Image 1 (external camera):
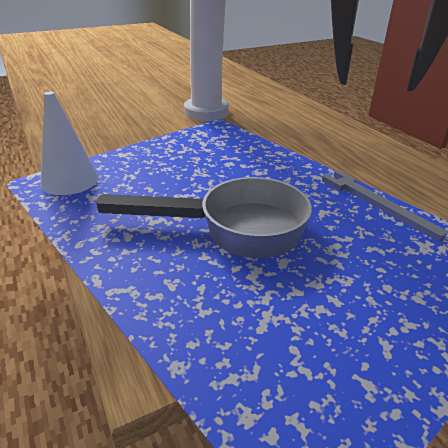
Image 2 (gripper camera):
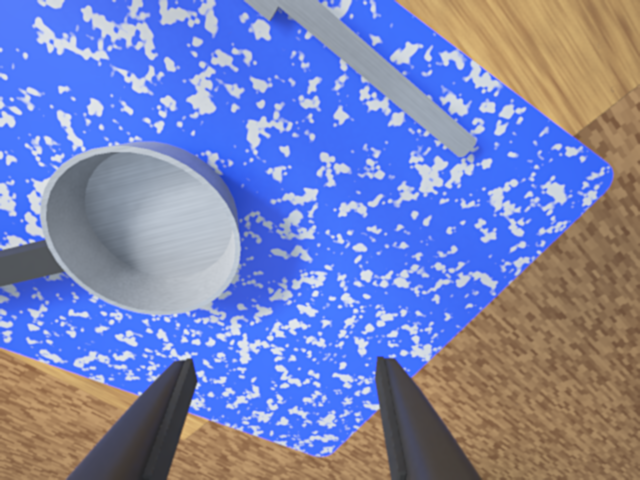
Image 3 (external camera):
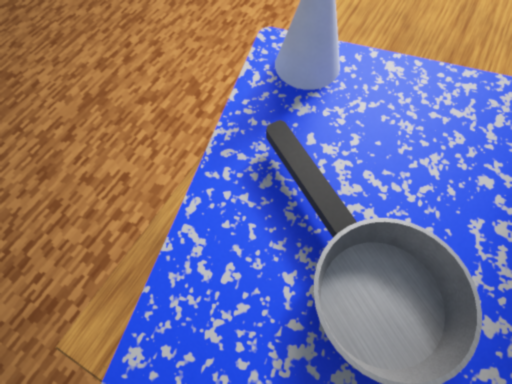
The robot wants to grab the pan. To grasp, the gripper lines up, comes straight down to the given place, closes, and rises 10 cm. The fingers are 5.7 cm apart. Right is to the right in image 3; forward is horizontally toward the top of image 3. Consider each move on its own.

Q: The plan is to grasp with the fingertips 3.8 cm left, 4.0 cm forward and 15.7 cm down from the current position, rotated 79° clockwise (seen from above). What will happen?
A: A finger hits the pan on the way in.

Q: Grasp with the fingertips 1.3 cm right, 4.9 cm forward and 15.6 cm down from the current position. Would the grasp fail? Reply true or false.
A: true

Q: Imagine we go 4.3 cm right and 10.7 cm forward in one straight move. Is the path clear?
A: Yes
